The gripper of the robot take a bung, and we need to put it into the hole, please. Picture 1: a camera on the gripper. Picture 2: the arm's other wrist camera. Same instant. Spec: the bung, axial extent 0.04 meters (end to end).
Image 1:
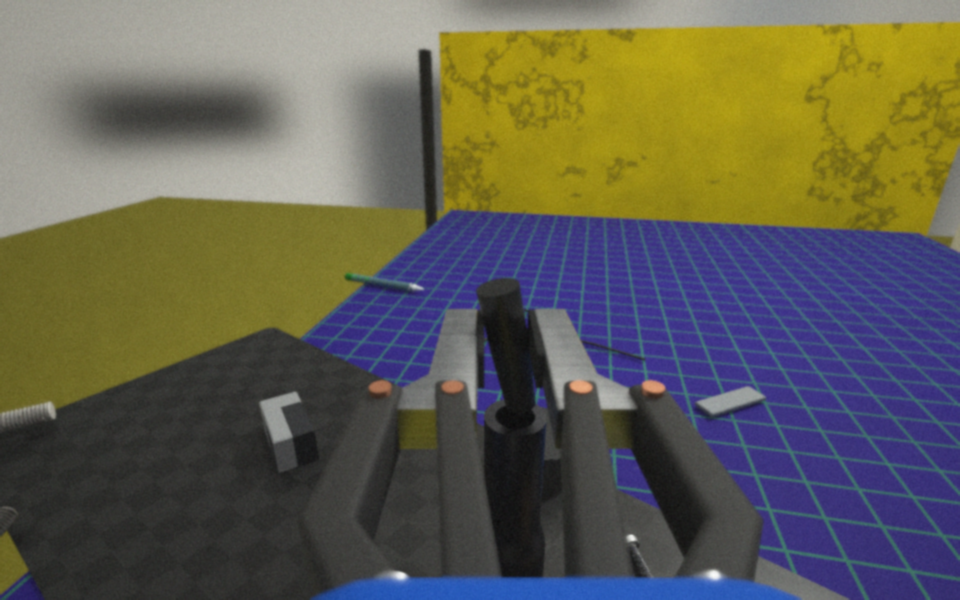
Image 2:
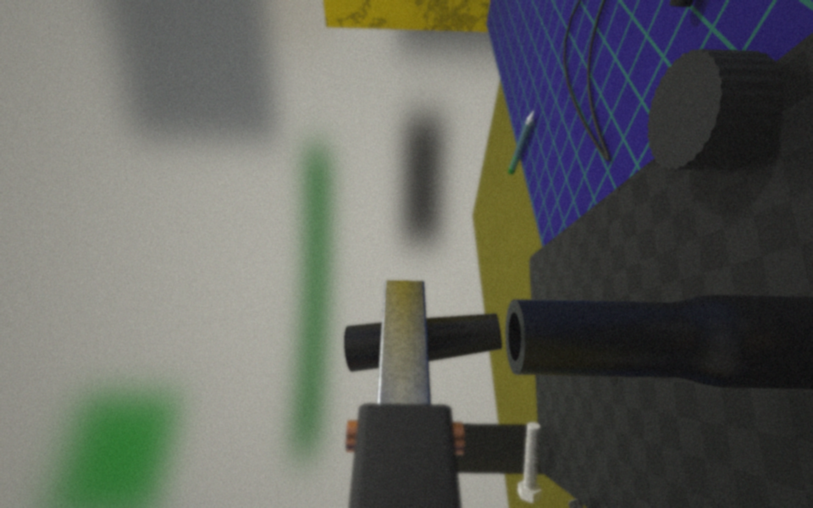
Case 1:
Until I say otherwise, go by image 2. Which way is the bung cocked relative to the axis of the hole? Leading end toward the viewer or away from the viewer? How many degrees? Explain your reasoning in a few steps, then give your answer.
If it were straight, the bung would be seen about 77° from end-on
It's seen about 85° from end-on
Its tail end leans 85 - 77 = 8° away from the viewer, so its leading end points toward the viewer
=> 8° toward
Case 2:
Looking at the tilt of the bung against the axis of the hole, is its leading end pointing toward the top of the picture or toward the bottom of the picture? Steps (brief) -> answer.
Leading end at (499, 331)
30 mm back along its center line: (385, 344)
If it were straight, that would be at (383, 328)
The difference has a component of 15.7 px toward the bottom of the picture
At about 3.87 px/mm, that's 15.7 / 3.87 = 4.1 mm
Its tail end leans asin(4.1 / 30) = 8° that way, so its leading end points toward the top of the picture
=> Up
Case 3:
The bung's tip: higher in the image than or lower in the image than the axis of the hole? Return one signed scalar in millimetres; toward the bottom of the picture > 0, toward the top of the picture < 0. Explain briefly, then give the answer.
Leading end at (499, 331), hole at (514, 336)
Gap along the axis ≈ 4.2 mm
Pushed straight in, it lands at (515, 331)
Its miss has a component of 5.1 px toward the top of the picture
Scale that way ≈ 3.9 px/mm
Offset = 5.1 / 3.9 = 1.3 mm
=> -1.3
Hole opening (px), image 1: (515, 416)
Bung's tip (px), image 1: (520, 404)
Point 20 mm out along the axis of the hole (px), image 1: (517, 359)
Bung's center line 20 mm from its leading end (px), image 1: (509, 348)
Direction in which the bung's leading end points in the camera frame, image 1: [0.19, 0.90, 0.39]
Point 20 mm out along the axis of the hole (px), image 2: (438, 334)
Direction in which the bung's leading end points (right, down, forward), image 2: [0.99, -0.14, -0.10]
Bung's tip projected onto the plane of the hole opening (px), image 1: (520, 415)
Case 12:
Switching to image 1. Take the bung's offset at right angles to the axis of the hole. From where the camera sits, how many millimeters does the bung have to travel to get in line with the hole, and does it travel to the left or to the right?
1.6 mm, to the left
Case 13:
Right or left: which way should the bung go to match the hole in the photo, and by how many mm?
Left, 1.6 mm
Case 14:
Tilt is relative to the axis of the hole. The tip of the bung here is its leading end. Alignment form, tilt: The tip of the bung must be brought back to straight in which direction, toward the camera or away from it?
The tip must be brought back 2° toward the camera.
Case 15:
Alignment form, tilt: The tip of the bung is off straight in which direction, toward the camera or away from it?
The tip is off straight by 2° away from the camera.
